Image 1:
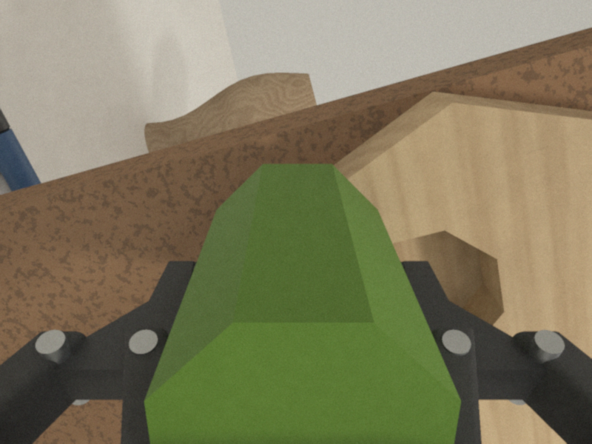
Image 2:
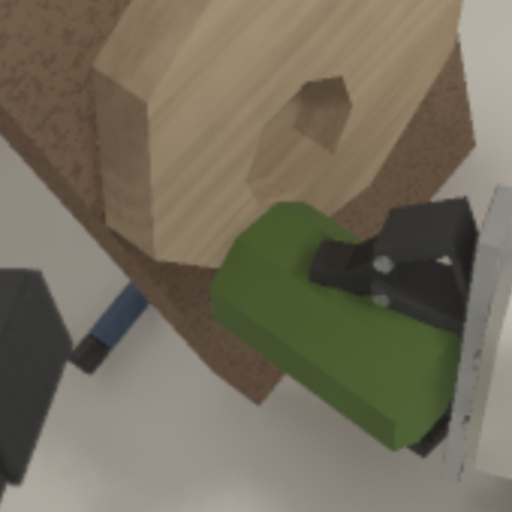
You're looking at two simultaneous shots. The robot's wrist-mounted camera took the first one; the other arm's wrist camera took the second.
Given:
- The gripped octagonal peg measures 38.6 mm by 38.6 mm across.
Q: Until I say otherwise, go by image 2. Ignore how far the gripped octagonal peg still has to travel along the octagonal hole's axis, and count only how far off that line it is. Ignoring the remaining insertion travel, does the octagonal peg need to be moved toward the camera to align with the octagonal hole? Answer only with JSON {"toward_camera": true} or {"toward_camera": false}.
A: {"toward_camera": true}

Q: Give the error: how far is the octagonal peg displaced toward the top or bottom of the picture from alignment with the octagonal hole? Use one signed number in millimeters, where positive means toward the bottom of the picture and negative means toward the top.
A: +33.0 mm
